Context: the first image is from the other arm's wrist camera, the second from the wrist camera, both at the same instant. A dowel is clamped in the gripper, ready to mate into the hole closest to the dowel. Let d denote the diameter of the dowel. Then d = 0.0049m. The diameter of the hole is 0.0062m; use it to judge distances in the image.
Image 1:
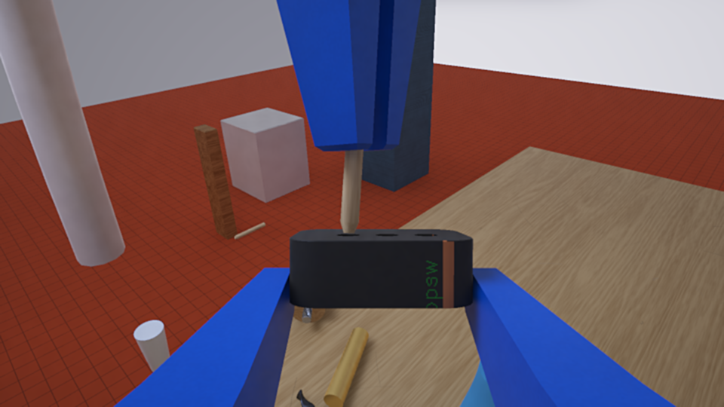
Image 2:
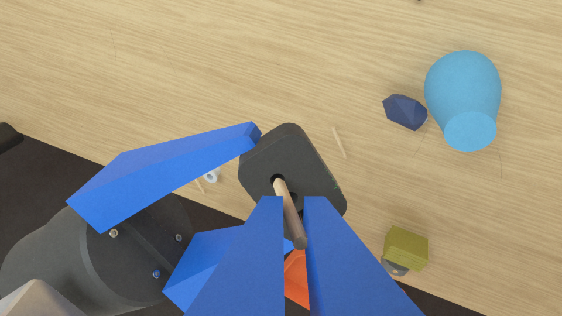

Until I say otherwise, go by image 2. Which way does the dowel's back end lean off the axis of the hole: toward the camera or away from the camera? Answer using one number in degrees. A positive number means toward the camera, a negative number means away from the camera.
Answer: -1.1
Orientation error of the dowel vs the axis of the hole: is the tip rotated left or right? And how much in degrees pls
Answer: Left, 6.0°
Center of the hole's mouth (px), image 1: (348, 235)
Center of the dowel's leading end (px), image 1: (348, 233)
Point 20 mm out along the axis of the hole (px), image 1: (348, 159)
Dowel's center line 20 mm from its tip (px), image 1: (353, 158)
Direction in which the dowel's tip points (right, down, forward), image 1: [-0.06, 1.00, -0.07]
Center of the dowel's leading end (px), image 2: (277, 181)
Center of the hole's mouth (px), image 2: (277, 180)
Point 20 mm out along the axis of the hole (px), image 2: (281, 205)
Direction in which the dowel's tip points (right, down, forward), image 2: [-0.18, -0.38, 0.91]
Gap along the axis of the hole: 1 mm
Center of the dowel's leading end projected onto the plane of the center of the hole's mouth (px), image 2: (277, 180)
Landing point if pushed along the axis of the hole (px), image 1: (348, 235)
